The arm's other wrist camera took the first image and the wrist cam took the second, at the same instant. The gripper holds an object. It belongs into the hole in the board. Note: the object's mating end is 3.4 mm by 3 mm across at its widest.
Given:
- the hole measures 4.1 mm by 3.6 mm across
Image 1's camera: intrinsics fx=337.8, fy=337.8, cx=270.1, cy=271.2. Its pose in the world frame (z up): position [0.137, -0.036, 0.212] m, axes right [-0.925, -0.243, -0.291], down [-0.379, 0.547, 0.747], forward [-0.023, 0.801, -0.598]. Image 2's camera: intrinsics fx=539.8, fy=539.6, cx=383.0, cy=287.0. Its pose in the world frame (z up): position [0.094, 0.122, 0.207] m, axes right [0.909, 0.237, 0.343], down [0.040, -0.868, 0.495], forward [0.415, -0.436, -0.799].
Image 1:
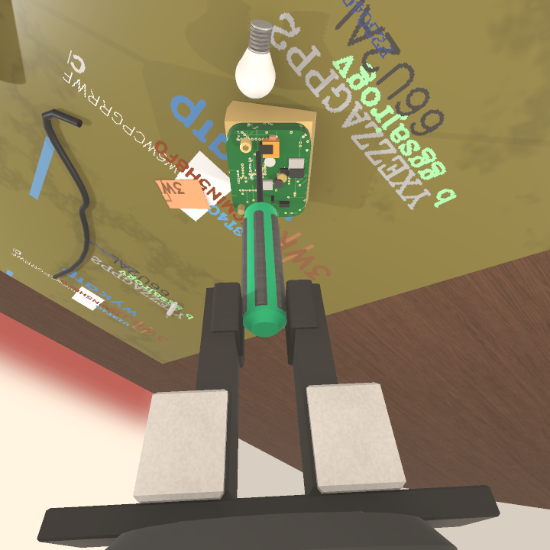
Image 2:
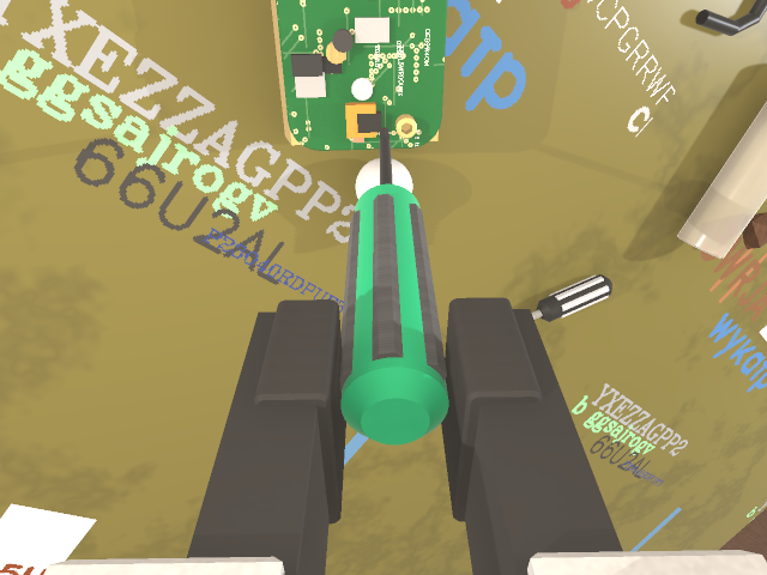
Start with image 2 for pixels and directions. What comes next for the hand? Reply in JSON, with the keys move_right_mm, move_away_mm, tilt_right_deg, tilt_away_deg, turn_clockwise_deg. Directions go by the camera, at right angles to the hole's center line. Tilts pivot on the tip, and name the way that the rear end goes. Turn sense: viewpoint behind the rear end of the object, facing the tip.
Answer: {"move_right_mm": 7.4, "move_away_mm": 2.8, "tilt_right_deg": 4, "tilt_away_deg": -2, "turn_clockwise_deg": 0}
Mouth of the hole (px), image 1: [245, 148]
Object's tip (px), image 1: [258, 153]
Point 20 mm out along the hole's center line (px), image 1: [243, 167]
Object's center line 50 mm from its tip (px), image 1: [260, 204]
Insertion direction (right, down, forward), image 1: [0.01, -0.78, 0.63]
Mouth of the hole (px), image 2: [406, 128]
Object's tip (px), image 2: [384, 131]
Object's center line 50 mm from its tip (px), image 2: [386, 198]
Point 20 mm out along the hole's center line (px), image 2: [413, 146]
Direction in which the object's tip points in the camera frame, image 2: [-0.01, -0.57, 0.82]
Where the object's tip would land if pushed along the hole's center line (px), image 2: [383, 127]
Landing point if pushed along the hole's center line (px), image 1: [258, 148]
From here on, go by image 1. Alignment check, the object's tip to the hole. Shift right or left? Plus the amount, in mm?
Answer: Left, 8 mm
